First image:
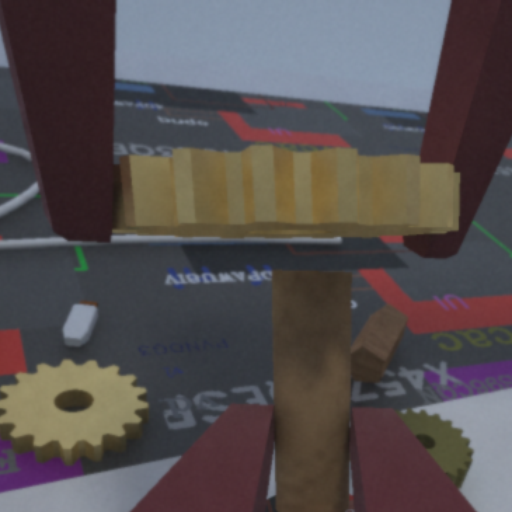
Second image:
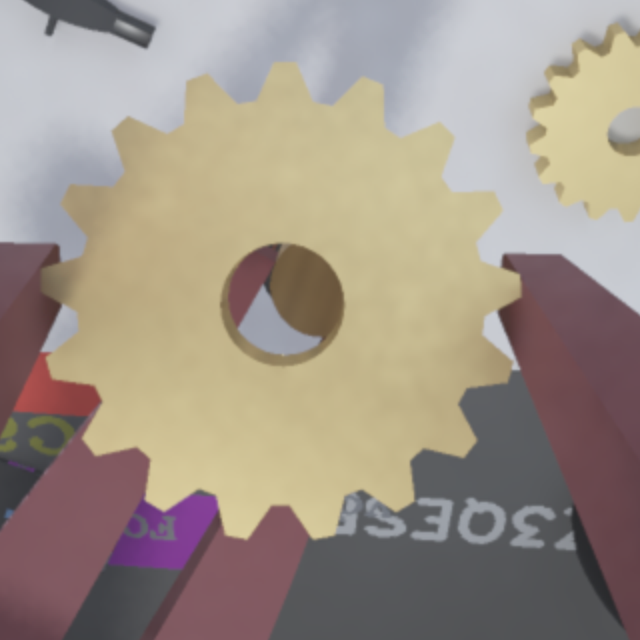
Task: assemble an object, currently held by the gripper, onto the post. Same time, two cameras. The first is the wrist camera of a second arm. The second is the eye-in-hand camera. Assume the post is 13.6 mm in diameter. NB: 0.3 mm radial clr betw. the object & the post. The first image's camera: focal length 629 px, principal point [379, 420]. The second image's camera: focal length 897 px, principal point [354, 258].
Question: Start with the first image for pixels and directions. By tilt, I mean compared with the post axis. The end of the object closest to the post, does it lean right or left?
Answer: It leans right.
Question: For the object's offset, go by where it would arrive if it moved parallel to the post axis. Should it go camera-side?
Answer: No.
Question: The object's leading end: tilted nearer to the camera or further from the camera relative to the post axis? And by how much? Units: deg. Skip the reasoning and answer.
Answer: further, 0.2 degrees
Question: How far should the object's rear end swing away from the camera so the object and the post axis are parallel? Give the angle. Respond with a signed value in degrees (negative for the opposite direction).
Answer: 0.2
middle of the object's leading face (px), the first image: [288, 232]
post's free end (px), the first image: [311, 271]
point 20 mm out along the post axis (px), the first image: [311, 144]
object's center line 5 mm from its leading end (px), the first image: [287, 199]
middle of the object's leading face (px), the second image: [285, 297]
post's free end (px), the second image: [322, 285]
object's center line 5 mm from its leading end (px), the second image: [284, 301]
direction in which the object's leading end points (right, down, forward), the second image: [-0.04, -0.05, 1.00]
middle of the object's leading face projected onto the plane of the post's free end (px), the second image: [286, 292]
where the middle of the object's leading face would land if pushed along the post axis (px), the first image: [289, 270]
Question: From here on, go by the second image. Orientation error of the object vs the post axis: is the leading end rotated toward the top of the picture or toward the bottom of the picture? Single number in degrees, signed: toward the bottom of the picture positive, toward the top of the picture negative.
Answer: 0.7
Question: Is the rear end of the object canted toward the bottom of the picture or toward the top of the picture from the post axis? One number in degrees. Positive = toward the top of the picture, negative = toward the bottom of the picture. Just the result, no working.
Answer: 0.7
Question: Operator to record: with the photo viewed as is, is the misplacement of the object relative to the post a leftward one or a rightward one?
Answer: Leftward
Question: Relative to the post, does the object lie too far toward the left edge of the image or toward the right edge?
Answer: It lies too far toward the left edge.
